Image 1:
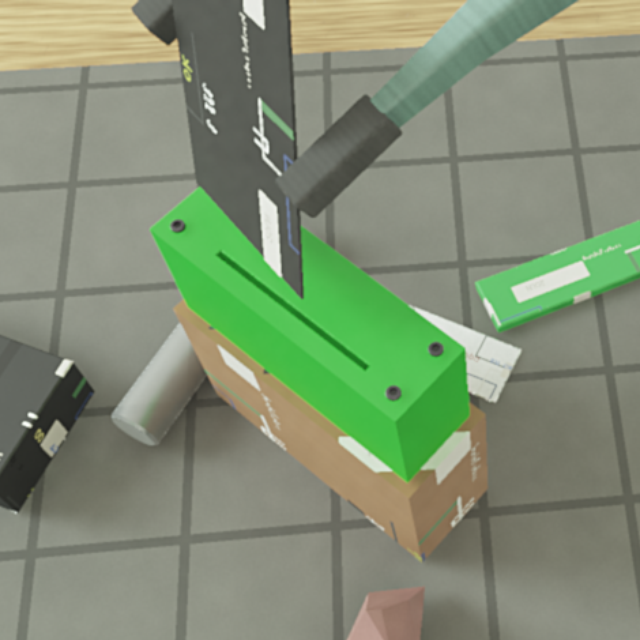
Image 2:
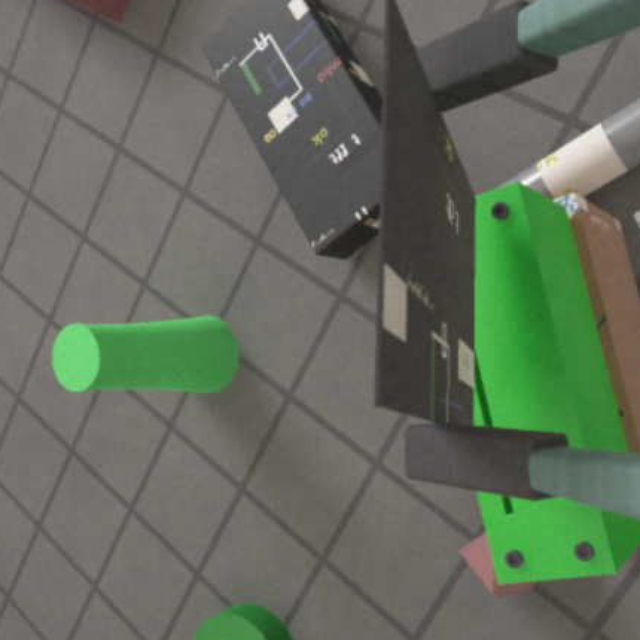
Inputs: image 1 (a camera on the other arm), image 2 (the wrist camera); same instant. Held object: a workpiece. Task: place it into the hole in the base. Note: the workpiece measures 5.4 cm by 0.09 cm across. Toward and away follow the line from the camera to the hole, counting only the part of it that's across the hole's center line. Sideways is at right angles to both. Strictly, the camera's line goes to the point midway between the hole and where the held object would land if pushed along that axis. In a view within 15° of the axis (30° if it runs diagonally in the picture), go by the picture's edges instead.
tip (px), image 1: (248, 239)
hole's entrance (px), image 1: (291, 308)
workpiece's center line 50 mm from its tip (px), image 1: (233, 79)
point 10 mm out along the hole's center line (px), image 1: (284, 289)
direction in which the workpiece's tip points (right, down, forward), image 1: [-0.12, 0.68, 0.72]
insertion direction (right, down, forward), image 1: [-0.03, 0.48, 0.88]
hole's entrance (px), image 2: (482, 399)
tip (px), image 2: (472, 313)
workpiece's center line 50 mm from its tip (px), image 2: (433, 260)
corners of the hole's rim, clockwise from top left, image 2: (453, 290), (460, 288), (513, 512), (505, 513)
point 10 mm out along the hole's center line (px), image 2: (467, 402)
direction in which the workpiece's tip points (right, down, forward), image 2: [0.30, 0.14, 0.94]
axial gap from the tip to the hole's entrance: 8 mm
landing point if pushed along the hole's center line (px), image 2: (485, 314)
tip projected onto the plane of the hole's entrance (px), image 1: (254, 255)

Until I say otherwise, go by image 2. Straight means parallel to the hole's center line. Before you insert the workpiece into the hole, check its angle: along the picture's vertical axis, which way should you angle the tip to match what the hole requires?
Up

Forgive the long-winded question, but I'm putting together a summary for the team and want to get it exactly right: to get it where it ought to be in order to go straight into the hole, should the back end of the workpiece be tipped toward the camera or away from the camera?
Away

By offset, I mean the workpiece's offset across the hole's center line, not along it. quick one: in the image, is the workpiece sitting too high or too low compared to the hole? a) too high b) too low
a

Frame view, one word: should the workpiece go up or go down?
down

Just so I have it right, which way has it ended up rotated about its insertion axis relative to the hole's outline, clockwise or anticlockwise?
Clockwise

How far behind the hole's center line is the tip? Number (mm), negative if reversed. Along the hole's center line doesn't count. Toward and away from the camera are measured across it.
-2

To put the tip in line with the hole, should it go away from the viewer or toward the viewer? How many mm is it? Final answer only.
away, 2 mm

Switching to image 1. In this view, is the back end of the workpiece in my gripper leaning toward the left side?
No

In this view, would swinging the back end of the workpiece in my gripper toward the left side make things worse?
No
